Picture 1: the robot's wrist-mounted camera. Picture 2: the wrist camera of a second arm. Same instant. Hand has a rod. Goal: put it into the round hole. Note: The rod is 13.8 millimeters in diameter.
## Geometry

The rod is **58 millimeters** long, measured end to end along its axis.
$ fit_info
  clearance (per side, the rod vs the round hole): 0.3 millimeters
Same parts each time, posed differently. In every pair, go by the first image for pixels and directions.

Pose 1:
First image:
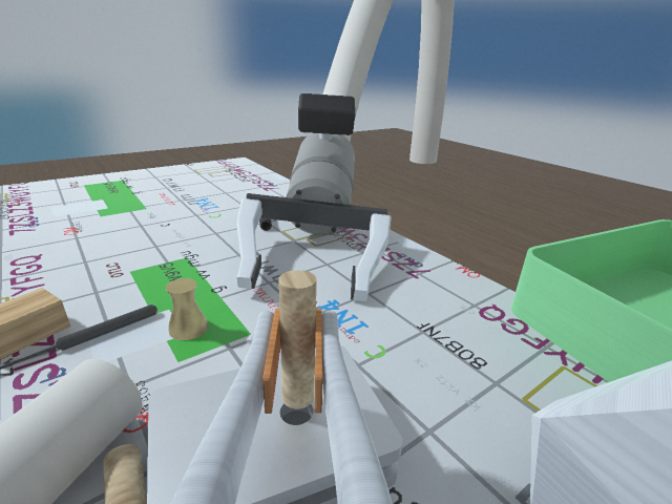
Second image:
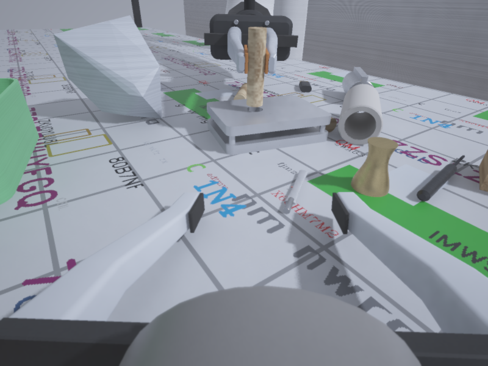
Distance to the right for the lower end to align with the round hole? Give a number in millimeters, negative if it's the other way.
-1
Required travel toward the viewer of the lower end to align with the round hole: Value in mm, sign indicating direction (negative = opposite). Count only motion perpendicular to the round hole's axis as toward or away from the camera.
3
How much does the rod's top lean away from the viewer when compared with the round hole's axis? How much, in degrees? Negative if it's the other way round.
2

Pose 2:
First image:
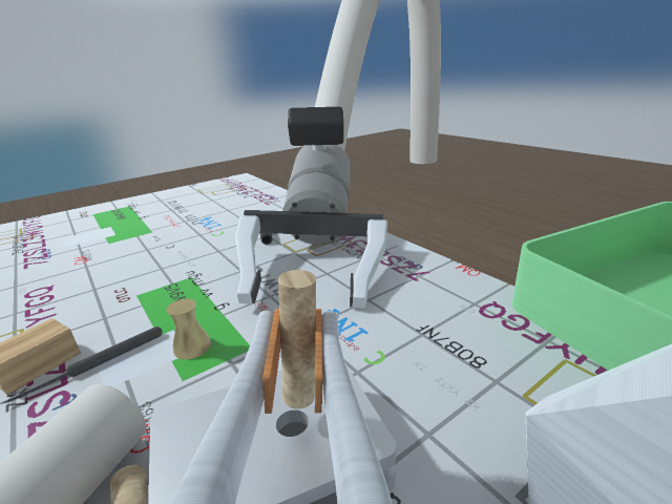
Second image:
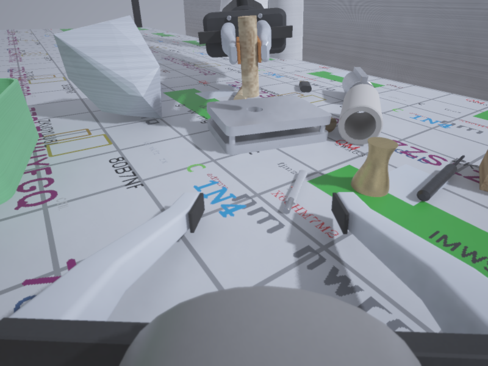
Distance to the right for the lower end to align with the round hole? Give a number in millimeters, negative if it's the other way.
-4
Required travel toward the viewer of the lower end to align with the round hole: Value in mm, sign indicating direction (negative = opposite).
2
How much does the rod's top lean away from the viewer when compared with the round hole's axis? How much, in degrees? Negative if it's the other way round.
0
